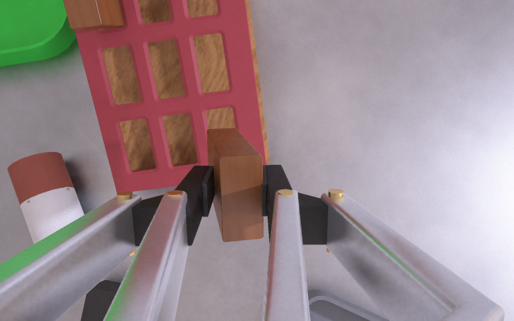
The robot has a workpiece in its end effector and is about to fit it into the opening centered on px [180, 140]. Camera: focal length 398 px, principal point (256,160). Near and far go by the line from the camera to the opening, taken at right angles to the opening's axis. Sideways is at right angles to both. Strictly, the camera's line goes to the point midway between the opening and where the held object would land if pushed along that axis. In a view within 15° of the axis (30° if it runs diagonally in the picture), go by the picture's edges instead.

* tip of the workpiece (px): (223,159)
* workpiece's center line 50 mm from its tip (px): (237,189)
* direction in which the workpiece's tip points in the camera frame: [-0.19, -0.23, 0.95]
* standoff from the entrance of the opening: 44 mm
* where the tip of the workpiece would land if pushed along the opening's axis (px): (227,136)
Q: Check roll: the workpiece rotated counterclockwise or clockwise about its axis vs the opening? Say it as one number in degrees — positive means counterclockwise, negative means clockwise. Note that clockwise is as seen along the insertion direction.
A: -7
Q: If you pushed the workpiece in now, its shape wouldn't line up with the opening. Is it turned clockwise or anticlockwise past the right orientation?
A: It's turned clockwise past it.
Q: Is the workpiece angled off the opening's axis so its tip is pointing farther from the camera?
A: yes
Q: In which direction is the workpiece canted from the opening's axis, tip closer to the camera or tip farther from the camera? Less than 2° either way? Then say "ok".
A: farther
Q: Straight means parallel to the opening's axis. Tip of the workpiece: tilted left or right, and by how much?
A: Left by 7°
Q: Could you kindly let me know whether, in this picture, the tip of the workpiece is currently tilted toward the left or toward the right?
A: The tip is tilted toward the left.
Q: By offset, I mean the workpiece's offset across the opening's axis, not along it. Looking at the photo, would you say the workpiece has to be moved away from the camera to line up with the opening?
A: Yes
